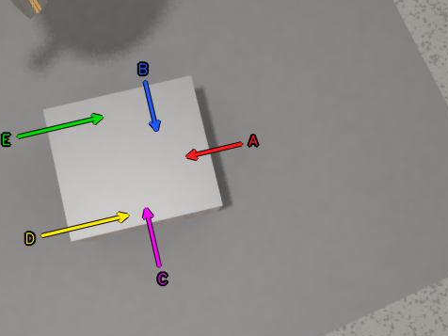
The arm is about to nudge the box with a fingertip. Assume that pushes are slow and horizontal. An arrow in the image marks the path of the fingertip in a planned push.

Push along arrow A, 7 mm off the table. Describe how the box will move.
It slides along with almost no turn.
